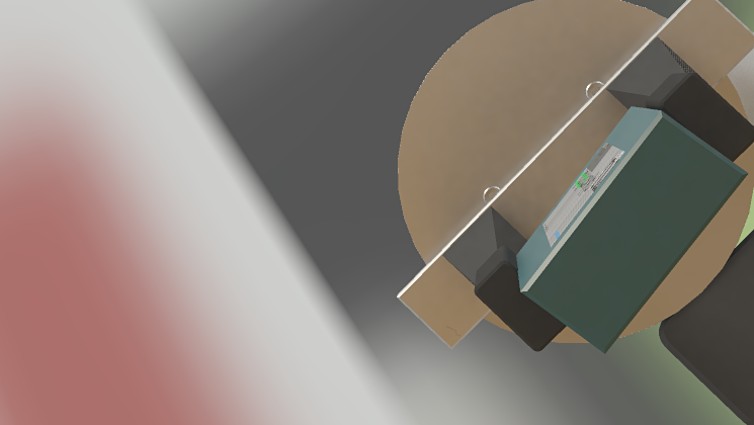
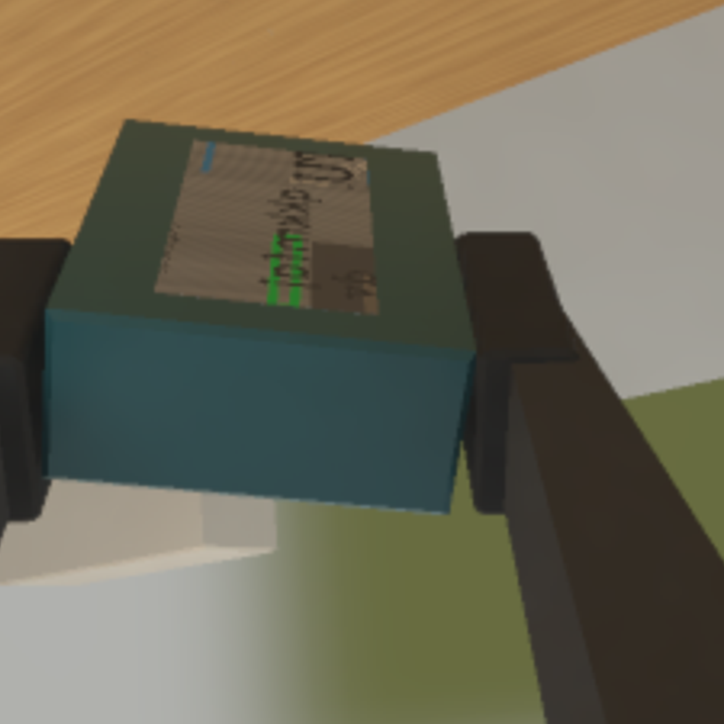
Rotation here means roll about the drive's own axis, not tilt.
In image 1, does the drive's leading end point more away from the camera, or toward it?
Toward
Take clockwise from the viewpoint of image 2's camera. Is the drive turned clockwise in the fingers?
Yes
